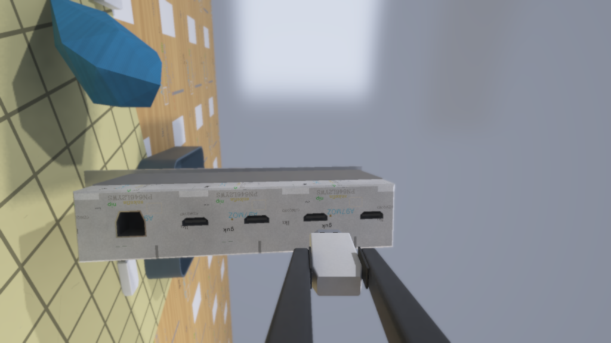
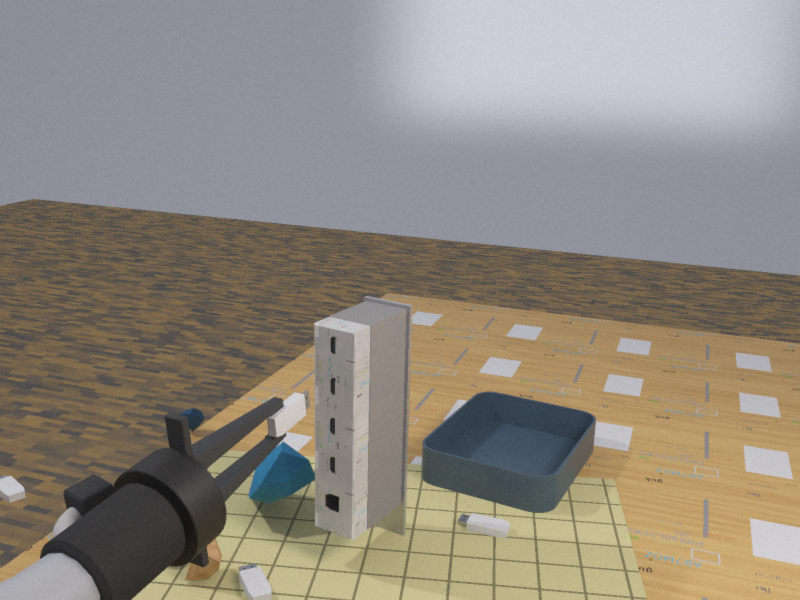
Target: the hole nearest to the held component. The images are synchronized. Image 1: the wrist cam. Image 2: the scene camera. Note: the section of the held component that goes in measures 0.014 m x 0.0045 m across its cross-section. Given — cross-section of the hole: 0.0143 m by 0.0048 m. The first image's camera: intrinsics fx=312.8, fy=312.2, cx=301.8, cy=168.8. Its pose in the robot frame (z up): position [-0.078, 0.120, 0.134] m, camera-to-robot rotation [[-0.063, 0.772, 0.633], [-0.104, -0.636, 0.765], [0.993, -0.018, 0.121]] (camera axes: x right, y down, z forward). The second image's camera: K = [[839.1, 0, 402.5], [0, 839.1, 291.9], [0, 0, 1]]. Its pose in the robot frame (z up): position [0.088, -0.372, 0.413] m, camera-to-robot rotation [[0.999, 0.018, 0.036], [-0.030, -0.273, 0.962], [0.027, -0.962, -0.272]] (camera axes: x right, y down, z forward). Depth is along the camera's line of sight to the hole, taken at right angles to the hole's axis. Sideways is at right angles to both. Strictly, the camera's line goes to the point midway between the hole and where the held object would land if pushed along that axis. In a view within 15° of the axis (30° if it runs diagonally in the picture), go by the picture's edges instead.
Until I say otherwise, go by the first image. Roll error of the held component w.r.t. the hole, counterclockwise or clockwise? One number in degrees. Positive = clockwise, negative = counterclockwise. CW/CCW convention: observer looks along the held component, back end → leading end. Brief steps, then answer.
Across its leading end, its midline runs from x=313, y=233 to x=342, y=233
Matched to the hole, that would run from x=313, y=233 to x=342, y=233
So it's rolled about 0°
Answer: 0
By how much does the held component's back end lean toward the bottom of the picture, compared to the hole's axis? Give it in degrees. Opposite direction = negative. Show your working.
Leading end at x=327, y=233
30 mm back along its center line: x=334, y=263
If it were straight, that would be at x=343, y=257
The difference has a component of 5.8 px toward the bottom of the picture
At about 2.48 px/mm, that's 5.8 / 2.48 = 2.3 mm
Its back end leans asin(2.3 / 30) = 4° that way, so its leading end points toward the top of the picture
Answer: 4
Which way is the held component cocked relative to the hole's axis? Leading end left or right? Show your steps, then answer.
Leading end at x=327, y=233
30 mm back along its center line: x=334, y=263
If it were straight, that would be at x=343, y=257
The difference has a component of 9.2 px left
At about 2.53 px/mm, that's 9.2 / 2.53 = 3.6 mm
Its back end leans asin(3.6 / 30) = 7° that way, so its leading end points right
Answer: right
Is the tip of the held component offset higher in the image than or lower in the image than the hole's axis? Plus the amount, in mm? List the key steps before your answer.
Leading end at x=327, y=233, hole at x=315, y=217
Gap along the axis ≈ 31.9 mm
Pushed straight in, it lands at x=316, y=216
Its miss has a component of 0.5 px toward the top of the picture
Scale that way ≈ 1.68 px/mm
Offset = 0.5 / 1.68 = 0.3 mm
Answer: higher, 0.3 mm
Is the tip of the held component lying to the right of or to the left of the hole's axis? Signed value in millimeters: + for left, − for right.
-0.7
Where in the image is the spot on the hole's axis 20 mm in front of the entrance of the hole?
x=321, y=227
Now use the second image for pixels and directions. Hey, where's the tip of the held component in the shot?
x=307, y=398
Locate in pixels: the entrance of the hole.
x=332, y=386
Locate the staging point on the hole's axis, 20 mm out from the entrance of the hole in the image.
x=317, y=394
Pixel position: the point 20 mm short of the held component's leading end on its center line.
x=292, y=410
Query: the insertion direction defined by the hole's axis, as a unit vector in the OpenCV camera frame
[0.52, -0.22, 0.82]
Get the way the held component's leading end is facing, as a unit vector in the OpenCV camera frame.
[0.46, -0.35, 0.82]
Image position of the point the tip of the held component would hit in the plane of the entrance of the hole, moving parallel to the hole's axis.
x=332, y=385
